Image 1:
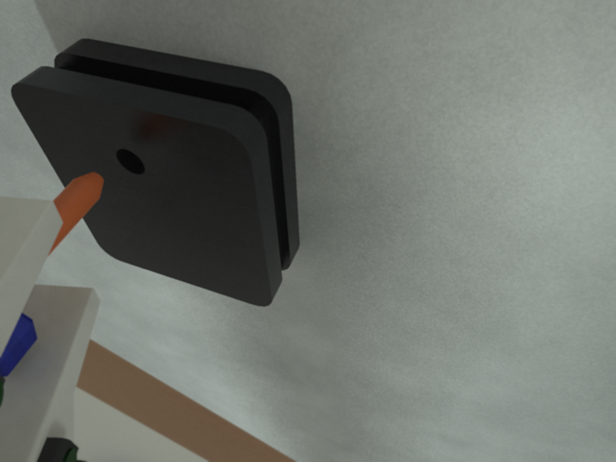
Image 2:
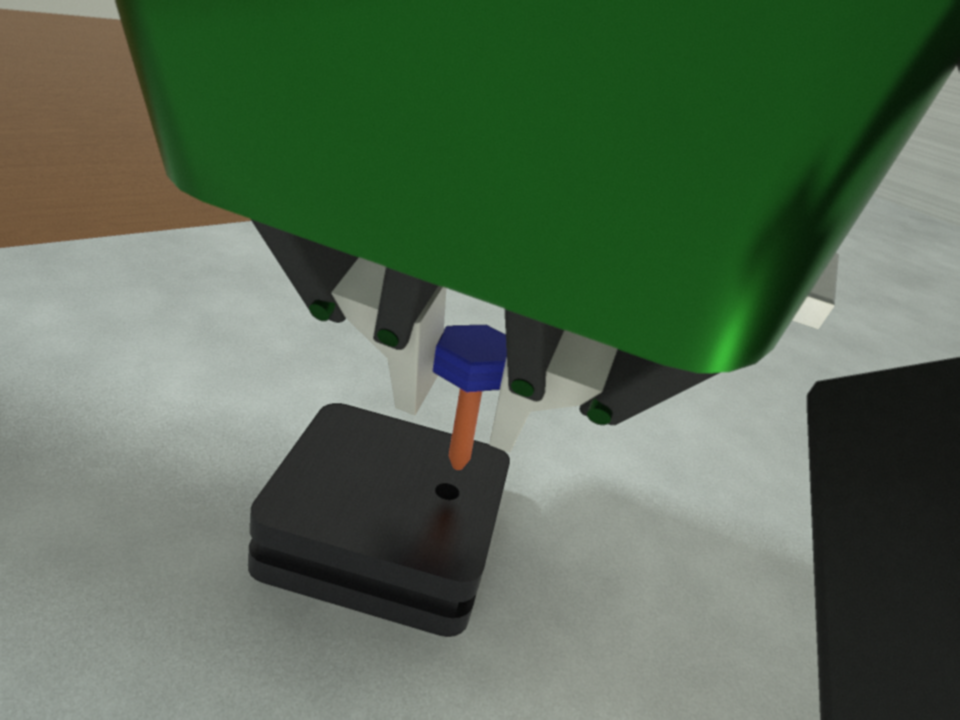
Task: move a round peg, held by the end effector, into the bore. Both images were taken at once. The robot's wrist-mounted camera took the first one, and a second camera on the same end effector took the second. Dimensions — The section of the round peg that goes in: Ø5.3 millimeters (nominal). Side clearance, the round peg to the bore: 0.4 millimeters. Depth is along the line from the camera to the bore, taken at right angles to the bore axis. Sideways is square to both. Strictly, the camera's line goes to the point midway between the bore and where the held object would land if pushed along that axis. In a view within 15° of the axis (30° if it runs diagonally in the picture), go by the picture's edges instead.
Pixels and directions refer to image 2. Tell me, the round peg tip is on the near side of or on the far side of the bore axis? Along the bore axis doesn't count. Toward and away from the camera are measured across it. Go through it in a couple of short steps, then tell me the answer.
Image 2: tip at [457, 466], bore at [447, 491]
Image 1: tip at [97, 177], bore at [130, 161]
Let g be the gap along the axis, d the offset away from image 2's camera, and s the offset to the right in image 2
s ≈ 1.1 mm
In image 2 it looks 6.4 mm out along the axis: 0.76 g + 0.65 d = 6.4
In image 1 it looks -2.3 mm across the axis (right is positive): -0.65 d - 0.76 s = -2.3
Solving: g = 6.5 mm, d = 2.3 mm
So: far side
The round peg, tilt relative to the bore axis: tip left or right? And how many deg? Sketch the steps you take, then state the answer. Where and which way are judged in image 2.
Tip at [457, 466]
30 mm back along its center line: [476, 360]
If it were straight, that would be at [482, 362]
The difference has a component of 6.5 px left
At about 4.51 px/mm, that's 6.5 / 4.51 = 1.4 mm
Its back end leans asin(1.4 / 30) = 3° that way, so its tip points right
So: 3° right
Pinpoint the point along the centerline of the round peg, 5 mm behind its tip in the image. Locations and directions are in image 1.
[79, 196]
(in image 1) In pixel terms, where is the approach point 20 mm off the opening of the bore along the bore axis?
[58, 236]
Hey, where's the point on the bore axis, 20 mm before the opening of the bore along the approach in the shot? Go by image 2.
[462, 426]
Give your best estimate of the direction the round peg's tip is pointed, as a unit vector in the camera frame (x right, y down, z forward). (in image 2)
[-0.15, 0.86, 0.49]
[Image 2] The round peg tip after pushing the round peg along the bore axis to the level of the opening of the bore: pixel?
[452, 486]
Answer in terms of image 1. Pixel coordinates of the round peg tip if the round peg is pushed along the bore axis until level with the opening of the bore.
[119, 155]
